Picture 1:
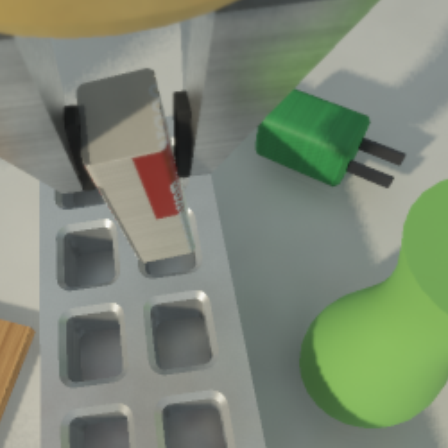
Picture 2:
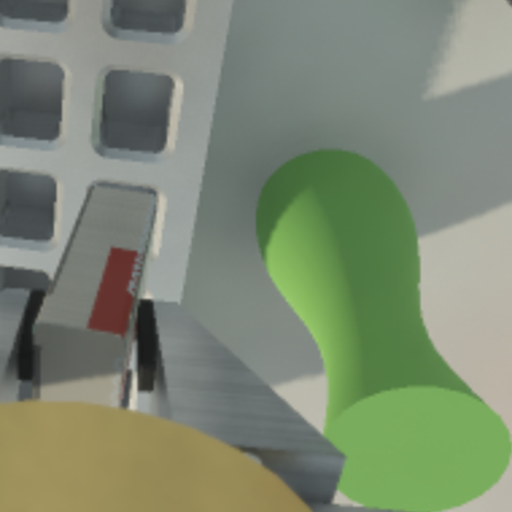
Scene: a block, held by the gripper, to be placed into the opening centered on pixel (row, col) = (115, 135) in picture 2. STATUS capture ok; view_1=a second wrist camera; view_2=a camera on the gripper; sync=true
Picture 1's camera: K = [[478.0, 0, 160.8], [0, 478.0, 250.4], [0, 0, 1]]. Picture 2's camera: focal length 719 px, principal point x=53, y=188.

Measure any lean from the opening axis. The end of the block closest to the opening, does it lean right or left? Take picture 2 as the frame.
It leans right.
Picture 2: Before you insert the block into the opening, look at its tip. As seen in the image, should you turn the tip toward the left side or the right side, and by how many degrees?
The left side, 4.7 degrees
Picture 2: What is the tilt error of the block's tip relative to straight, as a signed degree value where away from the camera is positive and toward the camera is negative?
-2.4°
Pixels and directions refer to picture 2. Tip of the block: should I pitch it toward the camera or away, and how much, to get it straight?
Away, 2.4°
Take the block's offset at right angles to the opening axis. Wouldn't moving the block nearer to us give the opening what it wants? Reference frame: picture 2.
Yes
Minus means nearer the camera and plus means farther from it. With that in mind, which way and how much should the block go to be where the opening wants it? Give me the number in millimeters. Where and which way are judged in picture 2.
-12.1 mm
